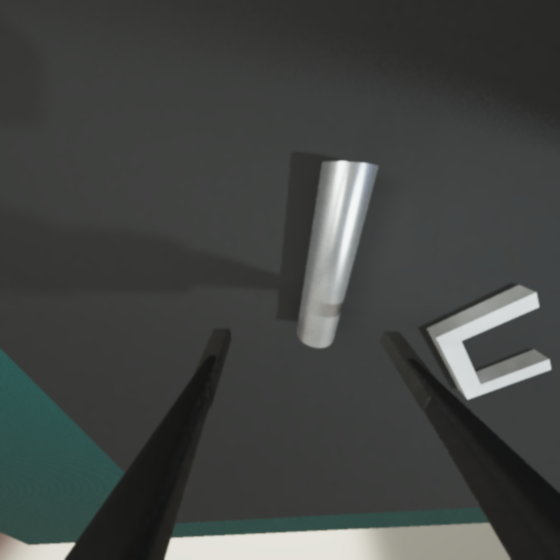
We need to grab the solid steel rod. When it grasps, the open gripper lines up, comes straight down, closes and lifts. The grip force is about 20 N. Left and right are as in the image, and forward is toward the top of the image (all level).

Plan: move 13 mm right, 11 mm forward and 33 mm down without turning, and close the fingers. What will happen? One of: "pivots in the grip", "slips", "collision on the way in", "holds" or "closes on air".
holds
